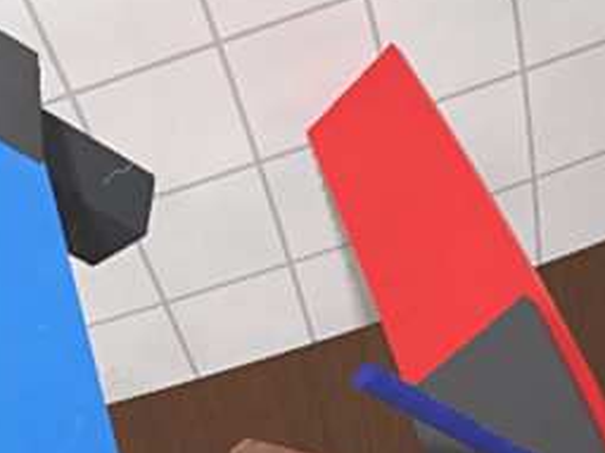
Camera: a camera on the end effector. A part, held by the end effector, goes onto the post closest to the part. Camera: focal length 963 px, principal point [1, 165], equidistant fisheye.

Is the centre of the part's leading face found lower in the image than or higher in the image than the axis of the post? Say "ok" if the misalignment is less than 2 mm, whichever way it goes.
higher
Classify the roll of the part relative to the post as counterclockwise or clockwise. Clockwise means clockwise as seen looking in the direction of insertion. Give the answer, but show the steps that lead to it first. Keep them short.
Across its leading end, its midline runs from [119, 253] to [130, 192]
Matched to the post, that would run from [127, 246] to [121, 199]
So it's rolled about 21° clockwise
Final answer: clockwise
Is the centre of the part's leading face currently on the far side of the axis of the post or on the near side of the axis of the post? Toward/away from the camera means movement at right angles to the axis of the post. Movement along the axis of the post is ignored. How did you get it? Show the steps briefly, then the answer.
Leading end at [124, 222], post at [364, 374]
Gap along the axis ≈ 57.4 mm
Pushed straight on, it lands at [381, 367]
Its miss has a component of 10.9 px to the near side
Scale that way ≈ 3.84 px/mm
Offset = 10.9 / 3.84 = 2.8 mm
Final answer: near side
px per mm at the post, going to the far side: 3.8
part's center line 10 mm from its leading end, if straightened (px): [68, 190]
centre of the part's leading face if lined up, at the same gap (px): [108, 233]
